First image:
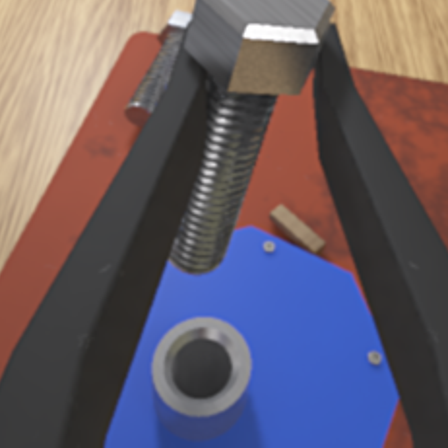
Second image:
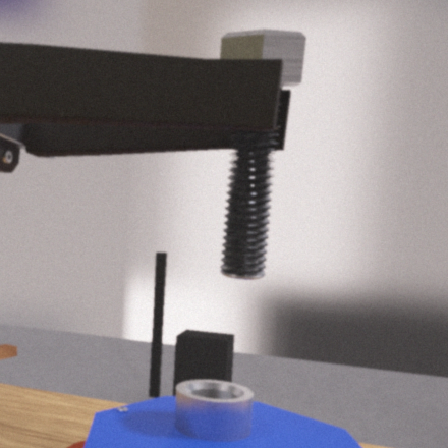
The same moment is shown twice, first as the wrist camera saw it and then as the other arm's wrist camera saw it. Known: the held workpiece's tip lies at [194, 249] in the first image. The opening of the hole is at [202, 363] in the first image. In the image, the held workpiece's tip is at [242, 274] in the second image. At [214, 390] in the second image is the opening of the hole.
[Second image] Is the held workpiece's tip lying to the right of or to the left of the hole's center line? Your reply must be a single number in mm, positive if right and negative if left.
7.0

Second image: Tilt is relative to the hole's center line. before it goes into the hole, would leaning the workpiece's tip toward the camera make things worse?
no

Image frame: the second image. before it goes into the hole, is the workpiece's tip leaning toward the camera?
no

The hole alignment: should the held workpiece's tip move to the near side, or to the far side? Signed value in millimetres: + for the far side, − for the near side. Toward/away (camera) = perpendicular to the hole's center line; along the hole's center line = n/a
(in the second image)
-2.4

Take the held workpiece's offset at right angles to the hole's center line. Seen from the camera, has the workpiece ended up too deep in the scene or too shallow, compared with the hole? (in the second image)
Too deep

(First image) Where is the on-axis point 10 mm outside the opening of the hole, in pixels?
[203, 344]

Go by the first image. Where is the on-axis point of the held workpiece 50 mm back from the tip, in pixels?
[239, 99]

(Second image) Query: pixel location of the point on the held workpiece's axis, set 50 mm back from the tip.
[255, 125]

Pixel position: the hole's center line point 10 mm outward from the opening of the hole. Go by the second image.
[216, 362]

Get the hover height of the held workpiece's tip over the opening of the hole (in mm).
41.7 mm

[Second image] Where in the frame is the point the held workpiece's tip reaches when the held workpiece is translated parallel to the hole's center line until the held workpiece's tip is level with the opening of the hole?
[234, 390]

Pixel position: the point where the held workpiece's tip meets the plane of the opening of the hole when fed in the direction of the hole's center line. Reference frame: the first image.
[191, 340]
